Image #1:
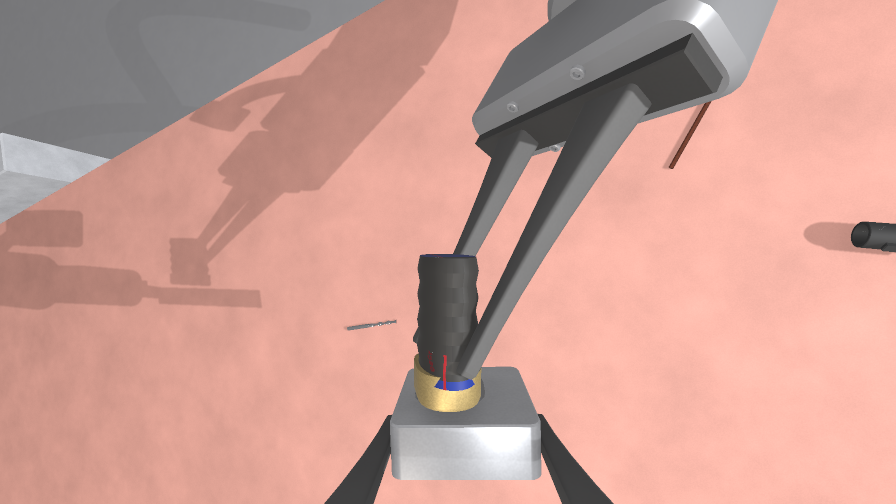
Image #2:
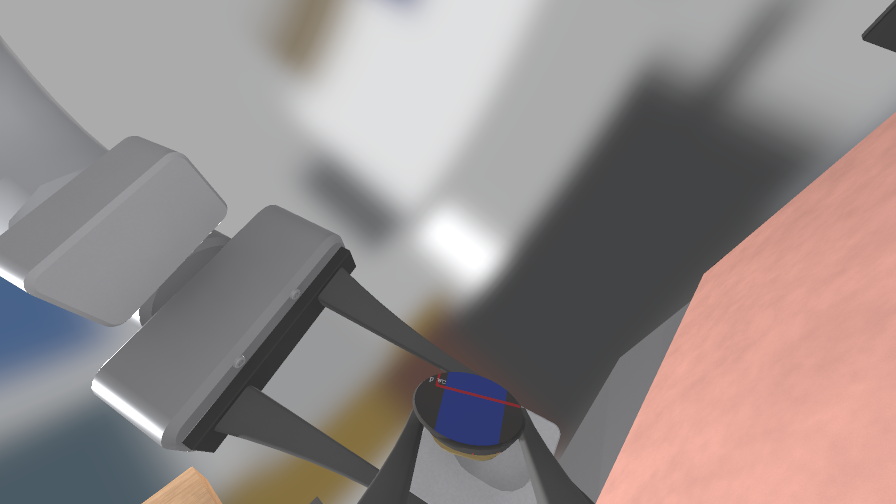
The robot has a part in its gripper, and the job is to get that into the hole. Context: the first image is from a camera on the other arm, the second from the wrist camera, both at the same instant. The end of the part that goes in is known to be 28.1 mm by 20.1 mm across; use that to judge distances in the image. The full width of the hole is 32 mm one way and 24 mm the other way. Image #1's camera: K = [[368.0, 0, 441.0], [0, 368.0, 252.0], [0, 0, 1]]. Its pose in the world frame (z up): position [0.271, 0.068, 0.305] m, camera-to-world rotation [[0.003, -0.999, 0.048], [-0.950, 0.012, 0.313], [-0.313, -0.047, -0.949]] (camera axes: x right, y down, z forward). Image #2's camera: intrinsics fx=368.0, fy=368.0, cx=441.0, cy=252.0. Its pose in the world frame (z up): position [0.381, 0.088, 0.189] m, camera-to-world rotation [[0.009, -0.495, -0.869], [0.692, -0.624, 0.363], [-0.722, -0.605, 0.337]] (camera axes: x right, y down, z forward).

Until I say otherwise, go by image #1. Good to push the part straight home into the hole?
No. Tilt the part's tail end 2° to the left, pivoting on its leading end. Turn it 14° clockwise, as seen from its tail end. Shift the part 1.5 mm to the right and 10.6 mm further from the camera. Then guide it straight in.

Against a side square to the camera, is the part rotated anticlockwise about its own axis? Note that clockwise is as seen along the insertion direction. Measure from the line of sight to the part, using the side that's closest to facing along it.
yes

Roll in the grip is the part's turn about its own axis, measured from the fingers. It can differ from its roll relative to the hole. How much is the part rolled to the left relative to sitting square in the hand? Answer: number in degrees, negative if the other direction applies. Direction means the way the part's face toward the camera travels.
15
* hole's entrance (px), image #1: [450, 387]
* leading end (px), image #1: [446, 392]
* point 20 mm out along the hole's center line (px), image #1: [448, 331]
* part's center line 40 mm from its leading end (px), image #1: [447, 270]
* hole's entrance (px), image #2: [494, 445]
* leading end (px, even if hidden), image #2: [469, 426]
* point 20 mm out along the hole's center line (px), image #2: [497, 438]
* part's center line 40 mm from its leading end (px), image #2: [467, 409]
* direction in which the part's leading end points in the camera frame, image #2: [0.07, 0.52, 0.85]
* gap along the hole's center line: 2.8 mm
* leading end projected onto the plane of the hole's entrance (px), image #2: [469, 428]
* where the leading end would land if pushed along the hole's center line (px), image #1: [446, 401]
